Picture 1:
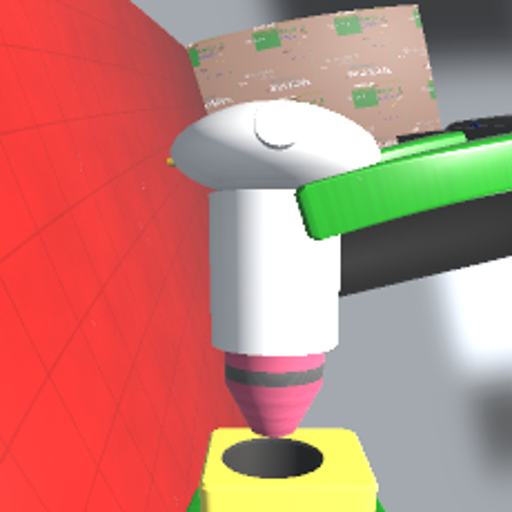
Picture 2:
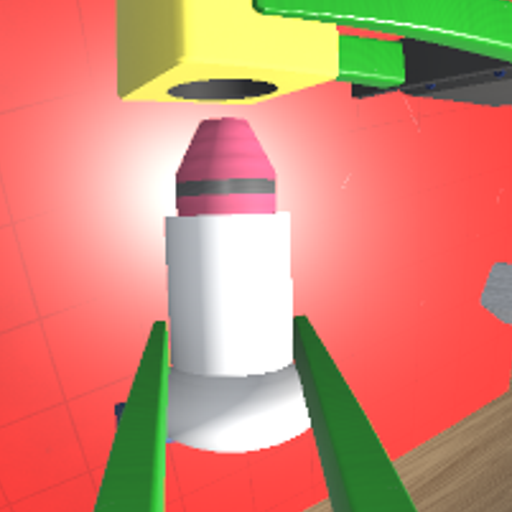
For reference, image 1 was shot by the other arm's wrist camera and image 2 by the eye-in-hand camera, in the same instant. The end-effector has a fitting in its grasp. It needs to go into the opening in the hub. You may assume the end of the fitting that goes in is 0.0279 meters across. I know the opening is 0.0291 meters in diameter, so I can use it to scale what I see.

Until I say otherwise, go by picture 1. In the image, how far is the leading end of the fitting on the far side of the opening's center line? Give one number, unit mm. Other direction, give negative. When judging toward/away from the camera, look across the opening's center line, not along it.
0.0
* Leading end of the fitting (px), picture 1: (273,428)
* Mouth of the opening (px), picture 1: (272,456)
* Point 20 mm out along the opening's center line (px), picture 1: (273,393)
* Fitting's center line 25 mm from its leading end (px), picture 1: (274,346)
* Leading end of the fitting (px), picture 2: (223,121)
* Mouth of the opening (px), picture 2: (222,90)
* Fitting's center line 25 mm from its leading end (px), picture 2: (226,209)
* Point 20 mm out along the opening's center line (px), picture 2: (224,160)
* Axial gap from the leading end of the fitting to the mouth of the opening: 8.9 mm
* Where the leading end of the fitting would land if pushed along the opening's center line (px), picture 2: (222,90)
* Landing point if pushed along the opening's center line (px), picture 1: (272,456)
